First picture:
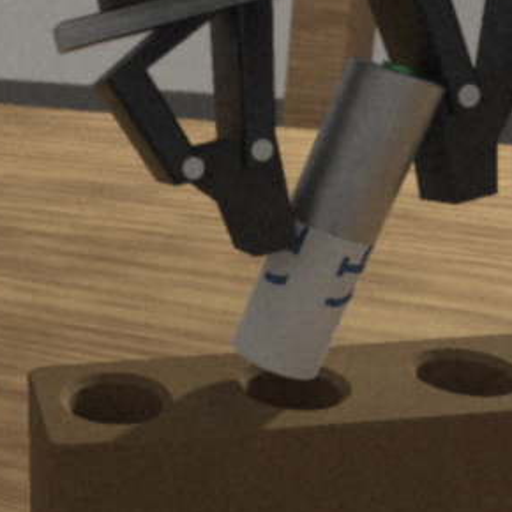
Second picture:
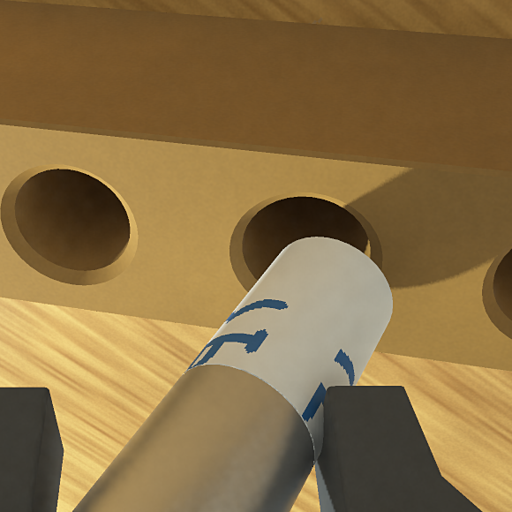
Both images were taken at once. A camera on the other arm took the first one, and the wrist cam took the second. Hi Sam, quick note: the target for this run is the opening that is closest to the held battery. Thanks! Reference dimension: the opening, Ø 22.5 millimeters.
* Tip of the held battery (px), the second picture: (331, 290)
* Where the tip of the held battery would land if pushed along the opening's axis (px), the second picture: (332, 268)
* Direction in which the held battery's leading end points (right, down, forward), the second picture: [0.50, -0.45, 0.74]
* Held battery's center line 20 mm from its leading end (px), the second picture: (283, 363)

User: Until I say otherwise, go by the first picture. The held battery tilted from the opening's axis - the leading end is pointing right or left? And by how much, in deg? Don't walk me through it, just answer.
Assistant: 17° left

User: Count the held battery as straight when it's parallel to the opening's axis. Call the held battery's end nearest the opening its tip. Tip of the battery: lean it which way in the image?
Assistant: Right
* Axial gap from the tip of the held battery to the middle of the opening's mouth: 6.4 mm
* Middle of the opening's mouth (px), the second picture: (304, 257)
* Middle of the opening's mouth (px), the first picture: (293, 384)

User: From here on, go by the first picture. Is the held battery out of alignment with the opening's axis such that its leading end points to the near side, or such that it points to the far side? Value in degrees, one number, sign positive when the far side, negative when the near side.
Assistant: -7

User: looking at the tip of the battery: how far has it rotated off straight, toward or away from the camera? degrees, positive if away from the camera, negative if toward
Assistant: -7°
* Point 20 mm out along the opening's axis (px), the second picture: (295, 333)
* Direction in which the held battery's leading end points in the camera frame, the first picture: [-0.29, 0.89, 0.36]

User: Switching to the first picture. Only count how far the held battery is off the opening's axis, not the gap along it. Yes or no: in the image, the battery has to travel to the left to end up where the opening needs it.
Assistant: No

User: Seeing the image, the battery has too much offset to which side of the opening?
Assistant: The left
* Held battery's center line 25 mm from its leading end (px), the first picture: (314, 263)
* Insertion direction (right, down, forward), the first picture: [0.03, 0.91, 0.40]
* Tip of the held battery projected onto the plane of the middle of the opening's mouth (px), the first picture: (271, 382)
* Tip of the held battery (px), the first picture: (273, 358)
